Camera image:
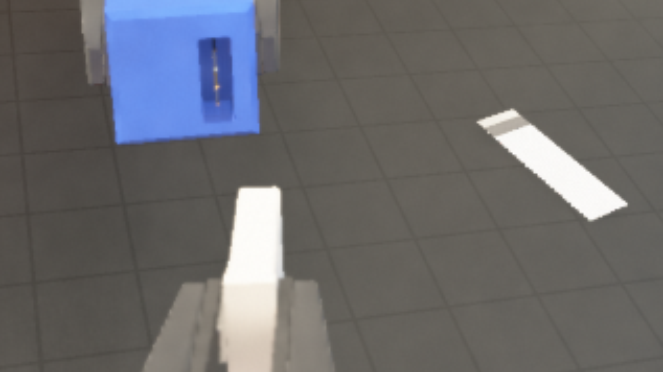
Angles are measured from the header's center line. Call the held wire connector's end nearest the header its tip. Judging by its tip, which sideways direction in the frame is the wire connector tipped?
Right

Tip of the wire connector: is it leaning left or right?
Right.

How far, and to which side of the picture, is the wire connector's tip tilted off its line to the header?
7.5° to the right

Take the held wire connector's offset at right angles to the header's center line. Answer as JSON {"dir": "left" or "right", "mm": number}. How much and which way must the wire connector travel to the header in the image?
{"dir": "left", "mm": 4}

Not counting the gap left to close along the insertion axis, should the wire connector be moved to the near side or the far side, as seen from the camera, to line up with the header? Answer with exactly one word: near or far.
near

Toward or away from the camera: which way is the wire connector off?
Away from the camera
